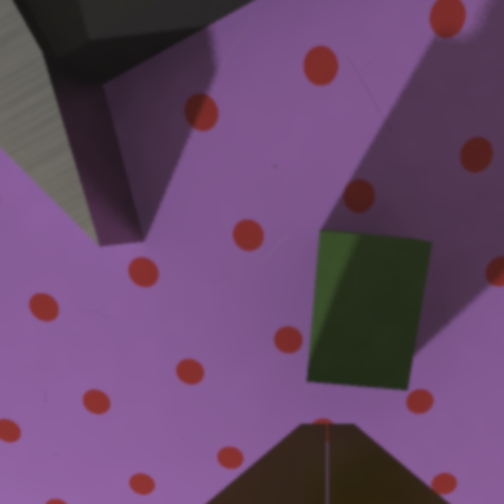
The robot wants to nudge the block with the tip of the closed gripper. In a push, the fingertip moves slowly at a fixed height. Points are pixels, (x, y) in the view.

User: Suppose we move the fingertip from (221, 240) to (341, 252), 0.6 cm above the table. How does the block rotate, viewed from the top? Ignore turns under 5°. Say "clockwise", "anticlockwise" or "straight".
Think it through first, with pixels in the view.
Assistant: In the view, it goes mostly right.
The center of mass is at (361, 304). Projected to the push's height, it's at (359, 300).
The push's line passes above the center of mass.
Pushing right, above the center of mass, turns it clockwise.
Answer: clockwise
